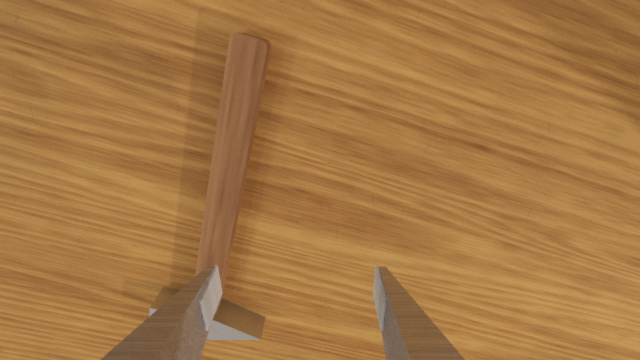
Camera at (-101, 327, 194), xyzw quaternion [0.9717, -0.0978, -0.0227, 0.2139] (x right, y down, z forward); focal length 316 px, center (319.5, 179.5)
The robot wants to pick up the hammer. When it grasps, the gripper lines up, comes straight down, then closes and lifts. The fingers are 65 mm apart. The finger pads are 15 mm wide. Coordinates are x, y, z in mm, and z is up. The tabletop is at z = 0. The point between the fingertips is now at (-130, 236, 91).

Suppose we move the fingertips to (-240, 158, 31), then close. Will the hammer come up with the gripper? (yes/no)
no
